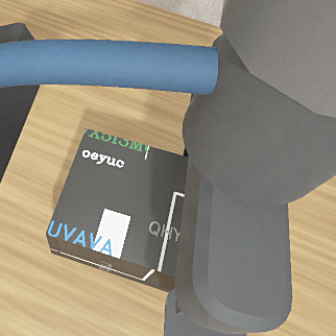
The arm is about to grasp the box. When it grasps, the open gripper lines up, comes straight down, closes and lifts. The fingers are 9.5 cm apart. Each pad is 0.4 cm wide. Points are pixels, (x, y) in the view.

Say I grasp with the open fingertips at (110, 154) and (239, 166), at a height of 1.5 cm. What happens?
A finger hits the box on the way in.
